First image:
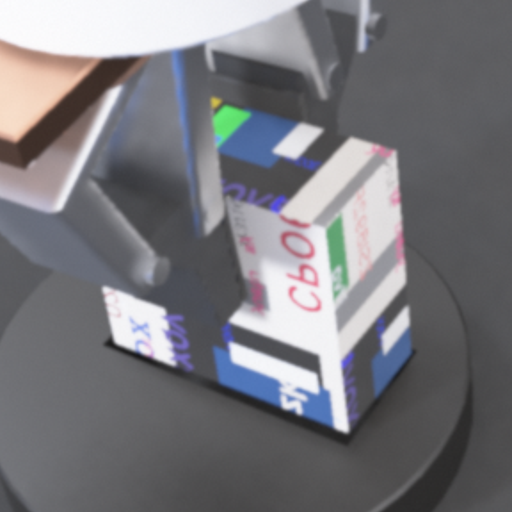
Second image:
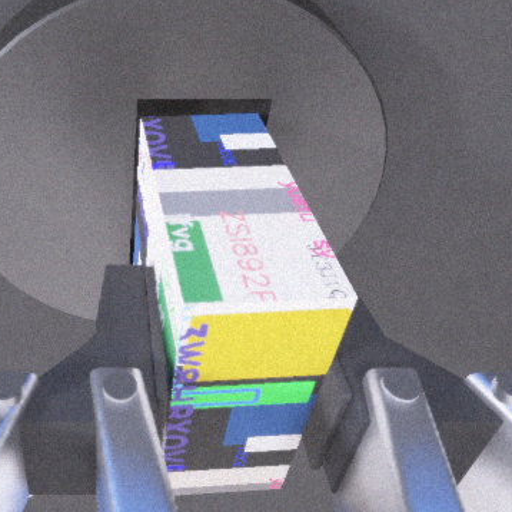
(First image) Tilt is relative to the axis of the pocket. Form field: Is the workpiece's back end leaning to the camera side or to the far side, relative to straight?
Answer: The back end leans 4° to the far side.

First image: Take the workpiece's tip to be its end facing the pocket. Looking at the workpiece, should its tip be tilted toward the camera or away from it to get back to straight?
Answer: away

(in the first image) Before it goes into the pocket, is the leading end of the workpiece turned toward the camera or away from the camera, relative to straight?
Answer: toward

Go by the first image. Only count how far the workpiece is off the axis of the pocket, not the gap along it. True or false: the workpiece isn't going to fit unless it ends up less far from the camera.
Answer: False

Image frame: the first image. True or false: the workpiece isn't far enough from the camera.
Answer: True

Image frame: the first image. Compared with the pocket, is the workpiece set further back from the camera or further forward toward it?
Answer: Further forward

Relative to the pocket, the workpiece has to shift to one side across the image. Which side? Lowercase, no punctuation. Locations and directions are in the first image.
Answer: left

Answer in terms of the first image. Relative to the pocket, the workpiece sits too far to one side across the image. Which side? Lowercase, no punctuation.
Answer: right

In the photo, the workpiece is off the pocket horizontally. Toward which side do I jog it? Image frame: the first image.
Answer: The left side
